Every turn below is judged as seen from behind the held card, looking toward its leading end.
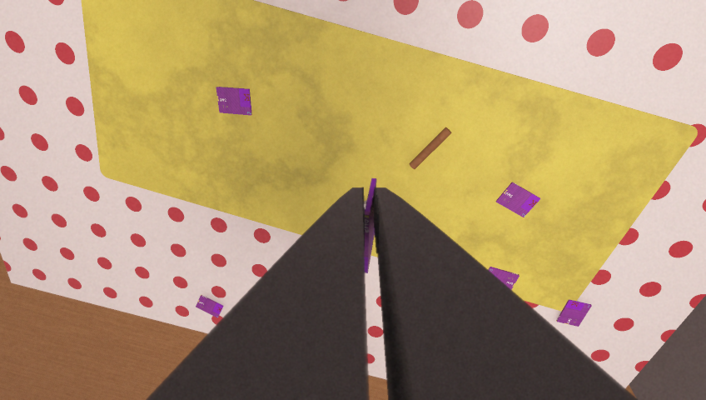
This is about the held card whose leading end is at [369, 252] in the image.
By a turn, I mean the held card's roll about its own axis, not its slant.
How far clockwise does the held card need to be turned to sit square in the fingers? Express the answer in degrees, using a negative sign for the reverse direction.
-9
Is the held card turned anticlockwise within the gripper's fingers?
no
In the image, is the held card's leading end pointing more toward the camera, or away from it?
away
